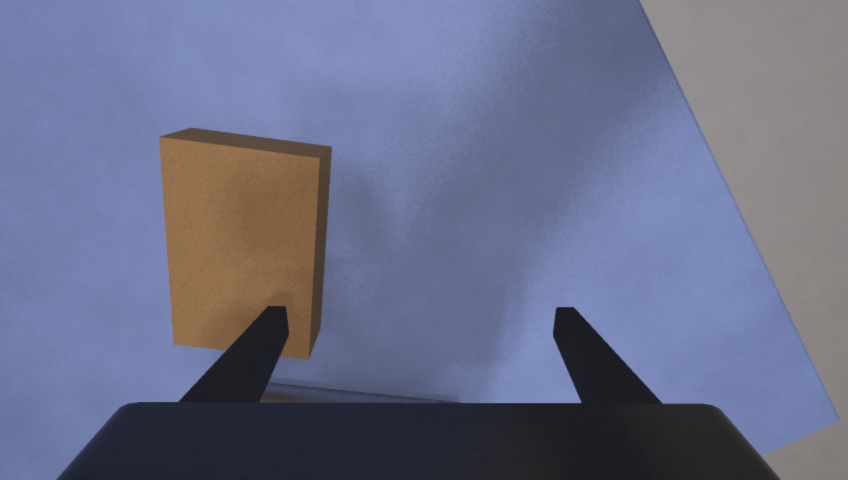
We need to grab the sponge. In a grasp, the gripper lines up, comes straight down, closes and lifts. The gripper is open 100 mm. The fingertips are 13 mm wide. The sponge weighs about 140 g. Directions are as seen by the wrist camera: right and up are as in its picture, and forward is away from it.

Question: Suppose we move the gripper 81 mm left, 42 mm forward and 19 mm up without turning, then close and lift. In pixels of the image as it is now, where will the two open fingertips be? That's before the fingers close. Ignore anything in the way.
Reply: (141, 262) and (355, 263)

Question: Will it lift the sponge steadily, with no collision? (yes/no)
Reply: yes
